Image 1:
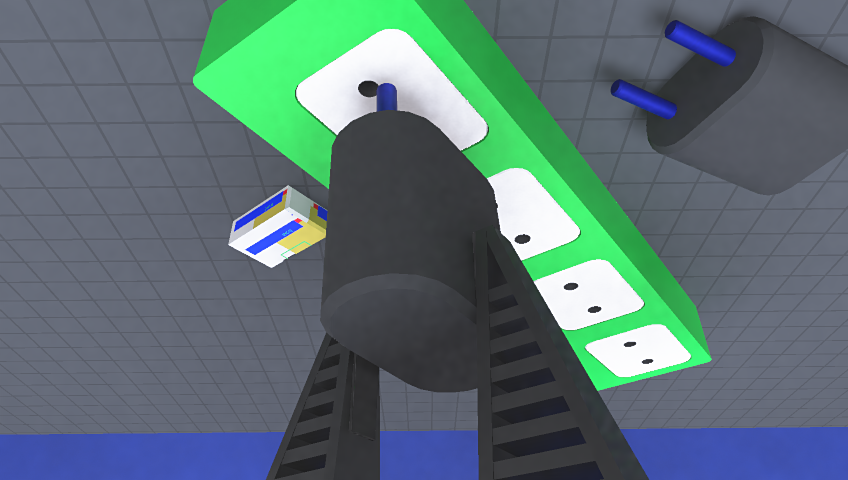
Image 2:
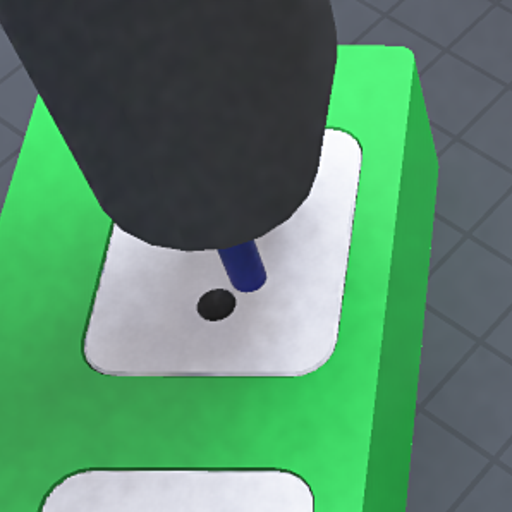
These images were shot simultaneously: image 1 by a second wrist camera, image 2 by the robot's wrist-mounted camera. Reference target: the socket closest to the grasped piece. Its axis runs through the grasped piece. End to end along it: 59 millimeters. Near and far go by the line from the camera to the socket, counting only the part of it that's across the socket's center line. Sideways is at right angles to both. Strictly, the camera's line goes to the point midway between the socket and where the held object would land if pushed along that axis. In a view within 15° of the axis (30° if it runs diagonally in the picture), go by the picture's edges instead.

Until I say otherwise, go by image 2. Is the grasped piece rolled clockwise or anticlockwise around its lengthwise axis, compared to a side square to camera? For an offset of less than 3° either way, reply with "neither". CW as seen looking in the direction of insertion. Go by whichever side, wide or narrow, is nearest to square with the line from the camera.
clockwise
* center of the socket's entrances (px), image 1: (394, 114)
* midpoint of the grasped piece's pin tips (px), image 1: (413, 117)
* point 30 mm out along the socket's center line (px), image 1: (392, 214)
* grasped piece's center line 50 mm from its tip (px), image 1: (423, 300)
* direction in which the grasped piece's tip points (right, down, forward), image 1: [-0.05, -0.77, 0.64]
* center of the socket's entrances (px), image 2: (228, 243)
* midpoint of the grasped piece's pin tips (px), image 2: (261, 218)
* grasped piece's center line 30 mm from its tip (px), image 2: (198, 39)
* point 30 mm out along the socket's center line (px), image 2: (139, 80)
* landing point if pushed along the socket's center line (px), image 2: (272, 241)
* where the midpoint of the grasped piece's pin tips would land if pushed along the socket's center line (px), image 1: (413, 102)
